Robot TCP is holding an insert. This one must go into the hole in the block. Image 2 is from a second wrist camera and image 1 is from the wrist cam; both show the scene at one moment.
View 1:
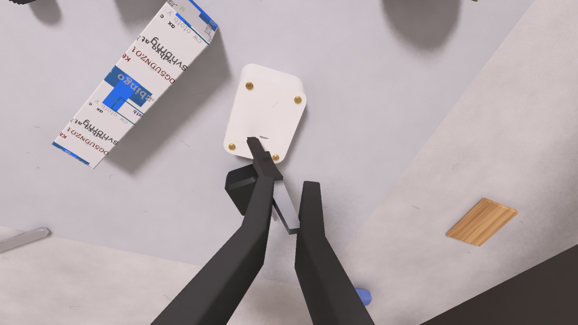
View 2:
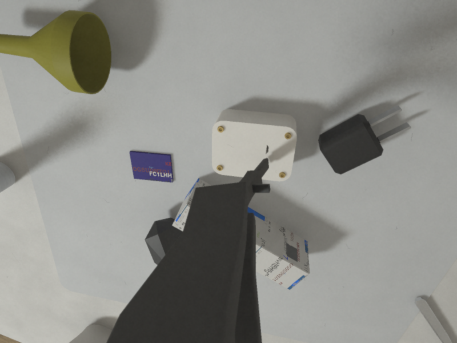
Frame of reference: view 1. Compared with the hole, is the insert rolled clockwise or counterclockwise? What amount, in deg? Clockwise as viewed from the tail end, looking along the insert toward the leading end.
Hard to tell from this view: somewhere between 11.0 deg clockwise and 17.0 deg counterclockwise. I'd look again from closer, or from another side.
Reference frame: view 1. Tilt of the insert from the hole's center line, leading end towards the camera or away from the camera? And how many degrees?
9.5 deg away
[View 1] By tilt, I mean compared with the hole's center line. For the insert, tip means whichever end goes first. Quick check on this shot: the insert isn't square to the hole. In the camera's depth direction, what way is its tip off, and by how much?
Away from the camera, 9.5°
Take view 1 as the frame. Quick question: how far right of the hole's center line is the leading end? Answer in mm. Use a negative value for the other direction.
-7.7
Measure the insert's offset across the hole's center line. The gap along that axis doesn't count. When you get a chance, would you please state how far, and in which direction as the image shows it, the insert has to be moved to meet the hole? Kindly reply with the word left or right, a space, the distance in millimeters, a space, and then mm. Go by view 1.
right 7.7 mm
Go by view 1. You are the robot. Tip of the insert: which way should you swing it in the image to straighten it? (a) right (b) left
a
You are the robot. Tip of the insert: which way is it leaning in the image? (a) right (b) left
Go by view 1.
b
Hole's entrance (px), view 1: (264, 138)
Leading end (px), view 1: (251, 137)
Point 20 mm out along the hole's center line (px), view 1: (264, 157)
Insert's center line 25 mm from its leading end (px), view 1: (259, 155)
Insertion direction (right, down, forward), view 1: [-0.06, -0.58, 0.81]
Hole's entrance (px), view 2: (267, 149)
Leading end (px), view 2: (267, 161)
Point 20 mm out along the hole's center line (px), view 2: (265, 165)
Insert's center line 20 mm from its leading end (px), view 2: (259, 172)
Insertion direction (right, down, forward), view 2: [0.16, -0.52, 0.84]
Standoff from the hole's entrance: 1.2 mm
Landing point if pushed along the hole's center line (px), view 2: (268, 160)
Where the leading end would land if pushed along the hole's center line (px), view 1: (251, 136)
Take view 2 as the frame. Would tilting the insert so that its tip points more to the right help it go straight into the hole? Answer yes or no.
no
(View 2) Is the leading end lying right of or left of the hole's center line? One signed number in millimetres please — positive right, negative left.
1.1
